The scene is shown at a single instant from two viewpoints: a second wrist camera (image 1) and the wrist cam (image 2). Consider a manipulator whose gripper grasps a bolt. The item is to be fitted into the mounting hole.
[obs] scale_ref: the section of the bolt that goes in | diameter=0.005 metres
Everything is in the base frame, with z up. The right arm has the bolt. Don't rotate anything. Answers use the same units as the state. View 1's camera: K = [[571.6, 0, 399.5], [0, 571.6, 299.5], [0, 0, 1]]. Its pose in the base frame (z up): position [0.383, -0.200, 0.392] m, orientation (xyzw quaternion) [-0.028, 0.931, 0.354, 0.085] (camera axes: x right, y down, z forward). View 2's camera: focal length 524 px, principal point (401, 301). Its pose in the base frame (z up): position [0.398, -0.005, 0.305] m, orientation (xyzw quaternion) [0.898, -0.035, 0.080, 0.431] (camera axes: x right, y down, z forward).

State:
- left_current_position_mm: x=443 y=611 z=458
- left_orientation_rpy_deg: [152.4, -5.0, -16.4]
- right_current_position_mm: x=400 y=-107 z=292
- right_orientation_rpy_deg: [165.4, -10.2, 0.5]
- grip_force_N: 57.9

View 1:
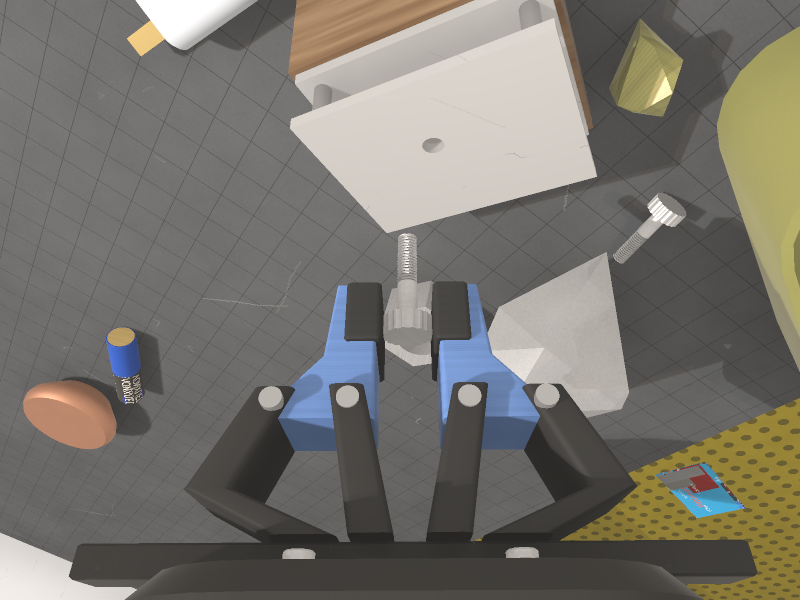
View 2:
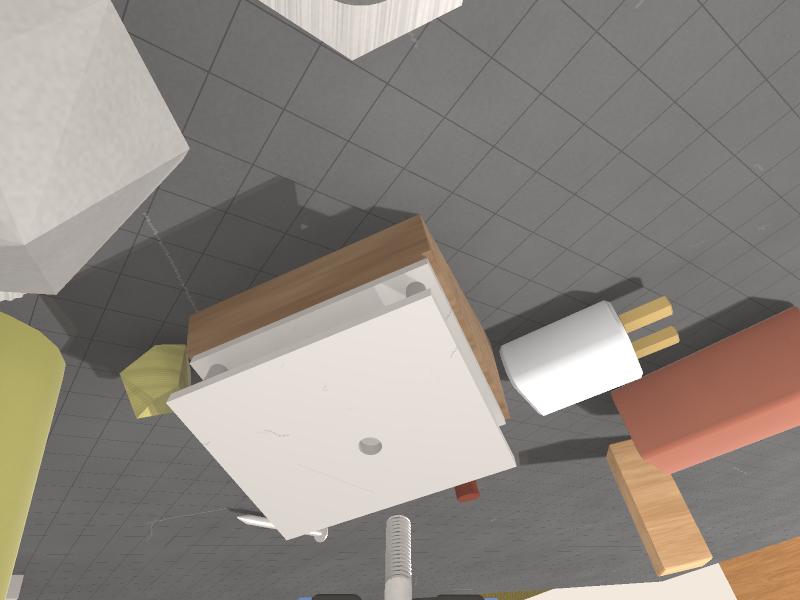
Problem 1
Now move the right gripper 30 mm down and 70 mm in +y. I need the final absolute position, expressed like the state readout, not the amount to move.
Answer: x=400 y=-37 z=262
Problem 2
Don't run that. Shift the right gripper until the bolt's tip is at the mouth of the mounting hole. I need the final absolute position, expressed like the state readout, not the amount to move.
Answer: x=397 y=-121 z=269
